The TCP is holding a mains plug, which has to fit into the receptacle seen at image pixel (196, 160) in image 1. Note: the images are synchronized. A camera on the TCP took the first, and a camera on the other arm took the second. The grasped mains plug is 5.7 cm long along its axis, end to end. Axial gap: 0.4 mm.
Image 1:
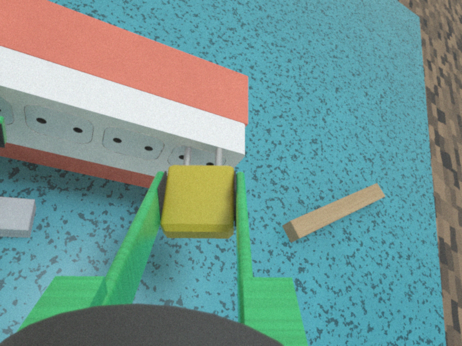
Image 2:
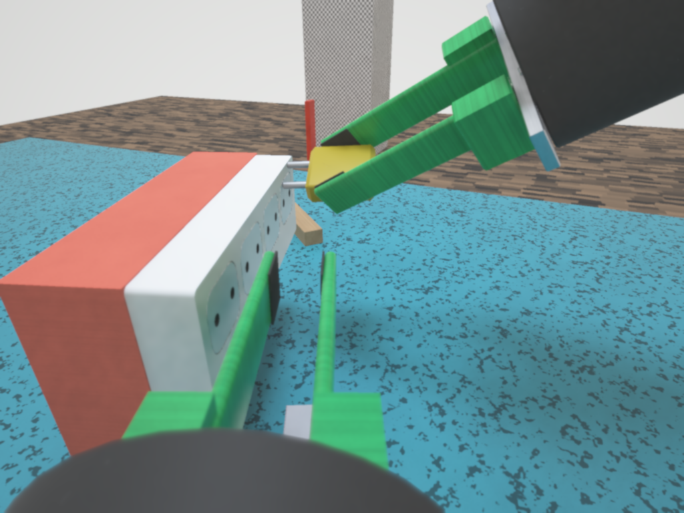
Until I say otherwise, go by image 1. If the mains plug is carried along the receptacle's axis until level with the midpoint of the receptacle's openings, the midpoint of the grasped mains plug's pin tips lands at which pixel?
[203, 148]
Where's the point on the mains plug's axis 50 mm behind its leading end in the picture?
[198, 222]
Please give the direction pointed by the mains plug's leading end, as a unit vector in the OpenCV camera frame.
[0.01, -0.83, 0.56]
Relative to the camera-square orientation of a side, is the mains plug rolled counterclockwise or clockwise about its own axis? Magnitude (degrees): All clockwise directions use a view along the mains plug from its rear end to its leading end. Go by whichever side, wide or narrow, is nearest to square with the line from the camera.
counterclockwise, 6°
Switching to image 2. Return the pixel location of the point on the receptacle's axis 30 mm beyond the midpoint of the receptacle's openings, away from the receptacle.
[332, 199]
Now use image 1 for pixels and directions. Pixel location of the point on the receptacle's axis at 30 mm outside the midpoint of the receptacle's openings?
[192, 202]
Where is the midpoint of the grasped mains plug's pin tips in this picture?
[203, 149]
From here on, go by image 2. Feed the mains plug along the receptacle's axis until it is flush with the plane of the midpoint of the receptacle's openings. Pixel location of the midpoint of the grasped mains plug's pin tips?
[284, 175]
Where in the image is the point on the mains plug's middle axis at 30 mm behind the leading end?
[332, 173]
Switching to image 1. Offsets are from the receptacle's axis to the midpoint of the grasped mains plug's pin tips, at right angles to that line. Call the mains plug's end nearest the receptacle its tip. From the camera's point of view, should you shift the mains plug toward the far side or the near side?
The far side
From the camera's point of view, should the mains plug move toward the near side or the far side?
Toward the far side.
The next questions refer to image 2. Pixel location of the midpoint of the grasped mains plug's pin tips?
[285, 175]
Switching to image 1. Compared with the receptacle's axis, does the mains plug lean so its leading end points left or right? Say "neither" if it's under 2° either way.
neither
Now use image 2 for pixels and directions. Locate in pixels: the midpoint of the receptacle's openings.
[286, 197]
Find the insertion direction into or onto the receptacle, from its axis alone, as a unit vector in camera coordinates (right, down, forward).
[-1.00, -0.04, 0.08]
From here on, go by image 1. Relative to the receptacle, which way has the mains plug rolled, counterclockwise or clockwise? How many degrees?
counterclockwise, 25°
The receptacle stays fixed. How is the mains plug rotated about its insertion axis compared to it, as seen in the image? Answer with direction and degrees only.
counterclockwise 25 degrees
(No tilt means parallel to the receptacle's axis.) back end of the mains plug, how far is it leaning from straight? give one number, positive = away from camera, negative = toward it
-4°
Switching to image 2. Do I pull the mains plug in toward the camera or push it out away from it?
Push it out away from the camera, 5.9 mm.
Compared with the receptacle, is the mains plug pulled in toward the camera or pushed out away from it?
Pulled in
